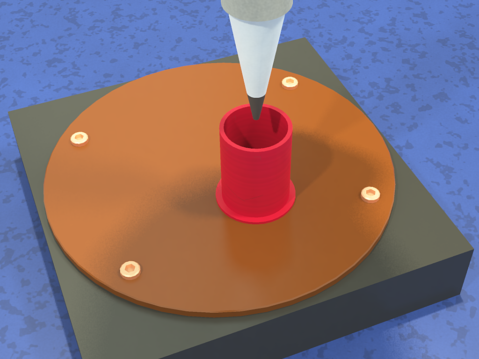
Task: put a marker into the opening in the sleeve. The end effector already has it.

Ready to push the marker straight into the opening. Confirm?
Yes. It's lined up and straight, so guide it straight in.

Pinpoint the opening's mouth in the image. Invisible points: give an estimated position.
[255, 126]

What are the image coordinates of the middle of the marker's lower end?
[256, 118]

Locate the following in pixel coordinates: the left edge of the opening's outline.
[223, 126]

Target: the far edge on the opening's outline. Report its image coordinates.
[256, 105]

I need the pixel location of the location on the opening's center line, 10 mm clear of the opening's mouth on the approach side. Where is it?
[256, 101]

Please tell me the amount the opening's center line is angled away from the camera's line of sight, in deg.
49 degrees

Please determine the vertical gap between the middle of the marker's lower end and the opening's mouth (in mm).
3.5 mm

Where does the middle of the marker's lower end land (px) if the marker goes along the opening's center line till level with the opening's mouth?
[256, 126]
